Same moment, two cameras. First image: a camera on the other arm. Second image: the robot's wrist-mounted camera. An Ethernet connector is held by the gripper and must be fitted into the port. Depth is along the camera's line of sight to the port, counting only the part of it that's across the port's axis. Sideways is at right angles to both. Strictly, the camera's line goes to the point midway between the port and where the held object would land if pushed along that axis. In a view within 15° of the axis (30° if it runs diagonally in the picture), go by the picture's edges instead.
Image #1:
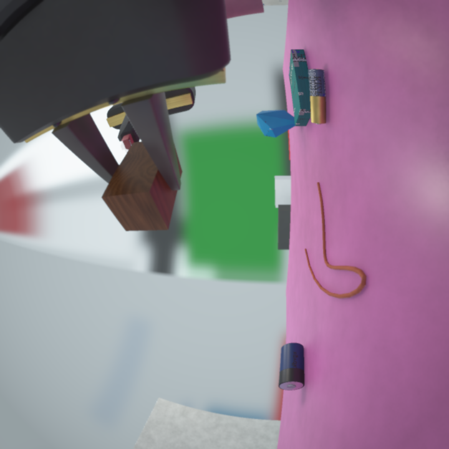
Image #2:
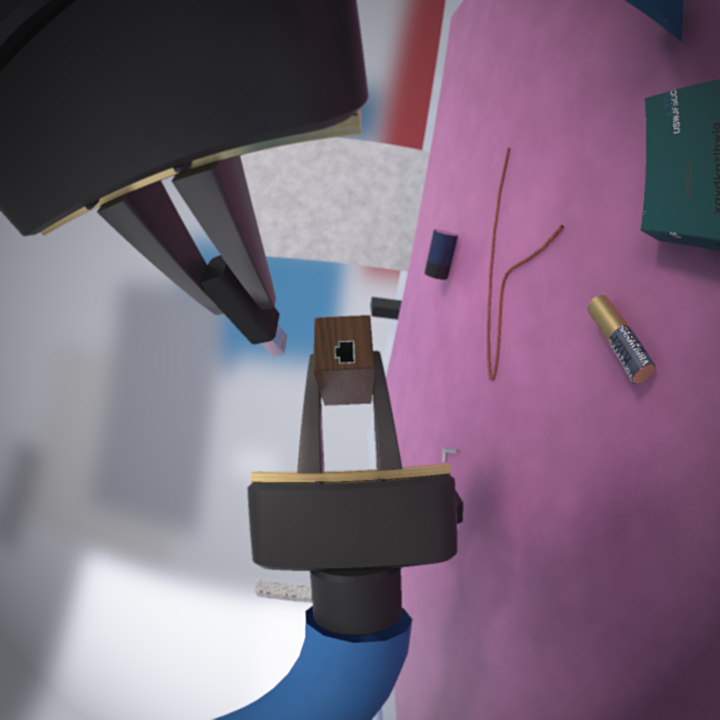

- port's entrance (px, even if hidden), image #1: [158, 149]
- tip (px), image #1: [126, 145]
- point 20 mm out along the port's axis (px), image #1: [164, 136]
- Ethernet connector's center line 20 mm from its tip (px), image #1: [130, 138]
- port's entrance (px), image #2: [346, 351]
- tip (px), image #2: [280, 346]
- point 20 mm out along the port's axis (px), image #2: [345, 332]
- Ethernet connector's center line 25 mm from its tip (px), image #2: [255, 315]
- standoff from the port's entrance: 12.8 mm
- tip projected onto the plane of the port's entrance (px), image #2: [285, 357]
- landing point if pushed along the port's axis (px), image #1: [121, 154]
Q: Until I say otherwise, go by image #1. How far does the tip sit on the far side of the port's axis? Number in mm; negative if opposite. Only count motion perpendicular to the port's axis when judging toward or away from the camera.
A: 22.6
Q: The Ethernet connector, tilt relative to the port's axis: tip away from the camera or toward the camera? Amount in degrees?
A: 17 degrees toward
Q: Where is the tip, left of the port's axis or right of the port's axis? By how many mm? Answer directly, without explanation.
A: 24.2 mm left
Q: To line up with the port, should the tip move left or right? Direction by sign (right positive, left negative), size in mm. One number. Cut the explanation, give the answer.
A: 24.2
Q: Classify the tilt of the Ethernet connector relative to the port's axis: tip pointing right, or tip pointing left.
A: right
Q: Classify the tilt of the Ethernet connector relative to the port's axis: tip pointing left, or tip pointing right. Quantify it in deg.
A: 6 degrees right
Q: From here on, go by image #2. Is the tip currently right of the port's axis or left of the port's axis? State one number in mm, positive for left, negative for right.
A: 32.4
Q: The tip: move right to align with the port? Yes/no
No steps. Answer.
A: yes
